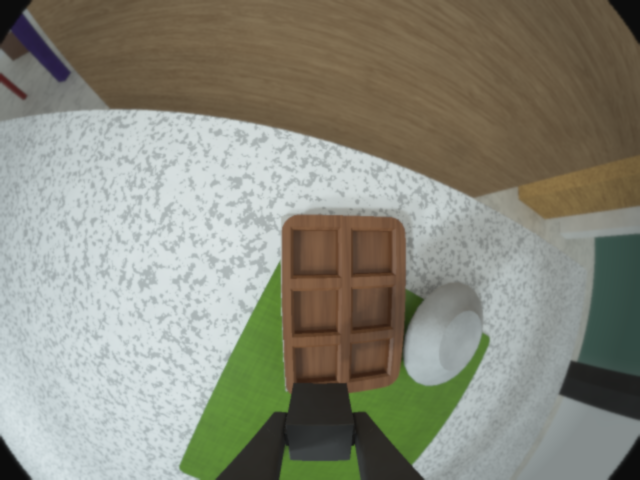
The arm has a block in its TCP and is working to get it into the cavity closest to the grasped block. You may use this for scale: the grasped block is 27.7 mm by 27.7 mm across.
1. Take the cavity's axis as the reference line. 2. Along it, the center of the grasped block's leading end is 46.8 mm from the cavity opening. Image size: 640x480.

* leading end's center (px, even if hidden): (320, 402)
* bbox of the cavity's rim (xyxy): [295, 346, 338, 384]
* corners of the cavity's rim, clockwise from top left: (295, 348), (338, 346), (337, 381), (296, 384)
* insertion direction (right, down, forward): [-0.15, 0.05, 0.99]
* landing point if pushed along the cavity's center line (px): (310, 365)
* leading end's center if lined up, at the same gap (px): (329, 403)
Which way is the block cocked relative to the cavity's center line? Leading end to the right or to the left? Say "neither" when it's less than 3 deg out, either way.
right
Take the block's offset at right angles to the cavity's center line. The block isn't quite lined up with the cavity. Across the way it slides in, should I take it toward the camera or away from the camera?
away
